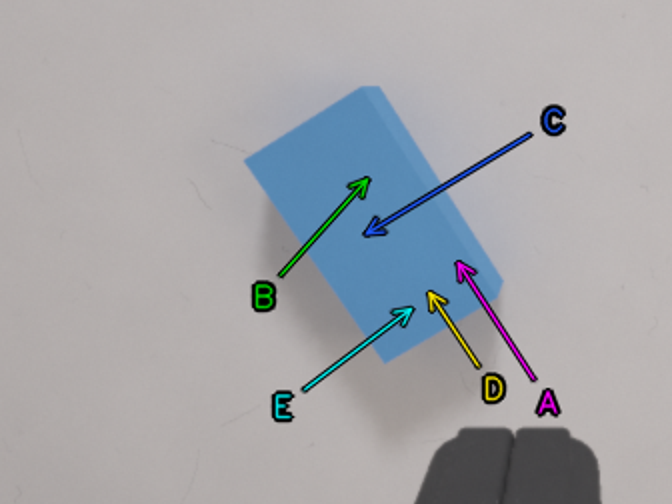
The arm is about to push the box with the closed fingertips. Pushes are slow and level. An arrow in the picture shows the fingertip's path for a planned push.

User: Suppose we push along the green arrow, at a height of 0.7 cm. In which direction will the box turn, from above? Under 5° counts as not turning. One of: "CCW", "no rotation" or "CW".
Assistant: CW
